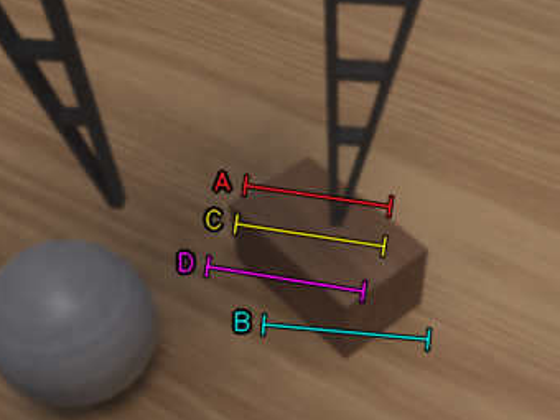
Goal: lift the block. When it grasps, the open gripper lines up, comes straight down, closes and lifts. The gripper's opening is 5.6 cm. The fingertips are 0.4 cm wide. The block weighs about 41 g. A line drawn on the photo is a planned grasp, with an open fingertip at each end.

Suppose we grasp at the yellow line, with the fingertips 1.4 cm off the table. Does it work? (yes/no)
no
